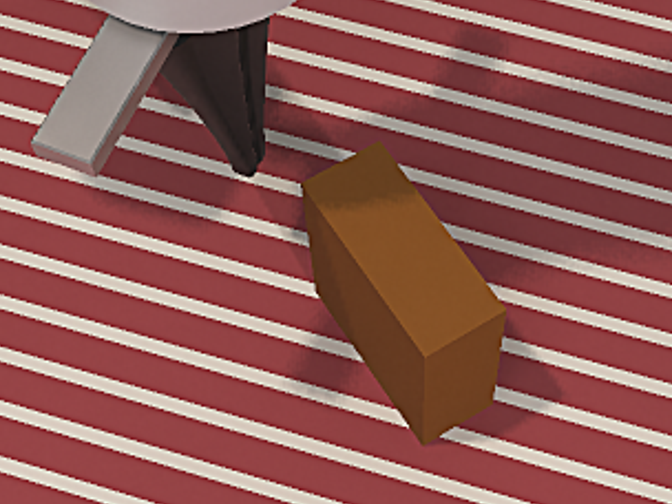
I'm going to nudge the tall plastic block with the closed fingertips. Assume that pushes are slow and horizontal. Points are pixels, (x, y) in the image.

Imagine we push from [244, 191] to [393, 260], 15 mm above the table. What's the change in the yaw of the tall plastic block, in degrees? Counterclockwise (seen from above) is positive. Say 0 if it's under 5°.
-6
